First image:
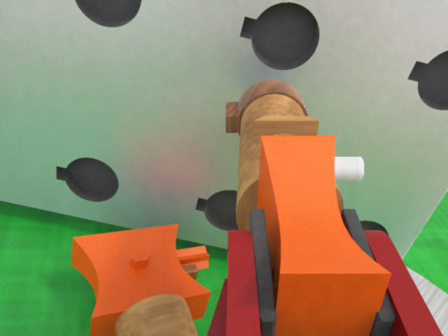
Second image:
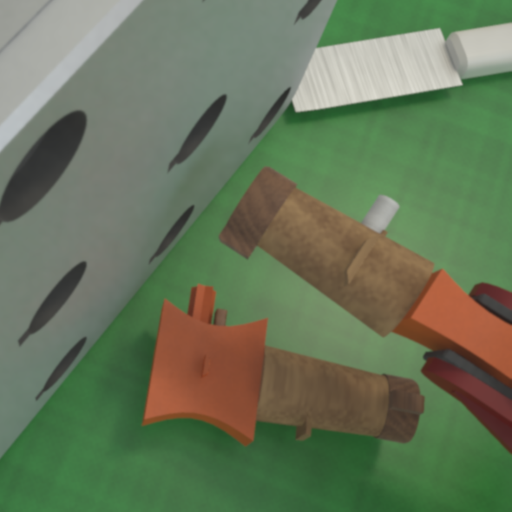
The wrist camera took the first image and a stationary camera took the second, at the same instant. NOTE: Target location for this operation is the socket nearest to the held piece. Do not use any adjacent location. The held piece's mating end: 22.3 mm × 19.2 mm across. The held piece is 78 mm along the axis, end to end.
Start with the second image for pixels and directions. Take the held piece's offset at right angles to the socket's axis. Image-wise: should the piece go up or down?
Up

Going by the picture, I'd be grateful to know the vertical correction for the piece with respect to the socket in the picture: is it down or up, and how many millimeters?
Up, 7.2 mm

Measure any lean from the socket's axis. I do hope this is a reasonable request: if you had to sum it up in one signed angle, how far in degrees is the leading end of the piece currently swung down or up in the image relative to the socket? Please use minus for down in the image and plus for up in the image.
-3°

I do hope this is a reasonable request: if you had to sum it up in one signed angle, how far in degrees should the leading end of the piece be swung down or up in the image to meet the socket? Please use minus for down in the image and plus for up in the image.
+3°

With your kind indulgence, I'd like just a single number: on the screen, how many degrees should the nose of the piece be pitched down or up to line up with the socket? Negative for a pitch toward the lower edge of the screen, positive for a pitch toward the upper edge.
+3°

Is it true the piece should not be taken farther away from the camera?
Yes

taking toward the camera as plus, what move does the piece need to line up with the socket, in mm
+14.6 mm

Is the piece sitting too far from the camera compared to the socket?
Yes

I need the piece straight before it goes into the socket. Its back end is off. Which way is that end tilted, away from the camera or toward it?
Away from the camera.

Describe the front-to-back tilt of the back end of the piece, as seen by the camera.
Leaning away from the camera
